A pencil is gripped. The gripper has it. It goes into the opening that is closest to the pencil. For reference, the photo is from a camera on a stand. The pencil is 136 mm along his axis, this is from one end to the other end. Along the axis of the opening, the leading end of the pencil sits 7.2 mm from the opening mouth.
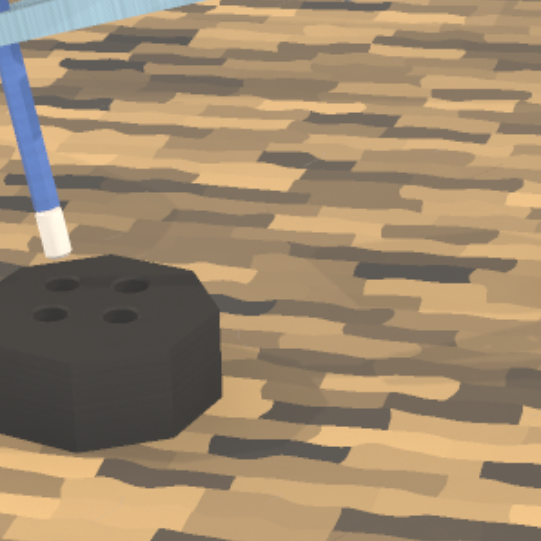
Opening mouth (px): [62, 283]
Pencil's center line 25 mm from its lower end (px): [36, 167]
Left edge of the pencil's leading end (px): [50, 258]
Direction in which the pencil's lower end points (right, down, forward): [0.24, 0.95, 0.17]
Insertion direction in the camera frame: [0.07, 0.94, 0.34]
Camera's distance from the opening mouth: 64.6 cm
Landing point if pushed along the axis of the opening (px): [61, 280]
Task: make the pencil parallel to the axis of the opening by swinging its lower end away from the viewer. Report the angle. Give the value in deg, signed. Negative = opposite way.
10
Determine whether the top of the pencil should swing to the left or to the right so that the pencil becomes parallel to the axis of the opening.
Right
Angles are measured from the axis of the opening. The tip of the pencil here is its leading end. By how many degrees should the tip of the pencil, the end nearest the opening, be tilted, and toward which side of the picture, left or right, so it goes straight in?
10° to the left
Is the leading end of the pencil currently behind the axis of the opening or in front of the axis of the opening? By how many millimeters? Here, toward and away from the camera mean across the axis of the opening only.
Behind, 1.5 mm
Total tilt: 14°
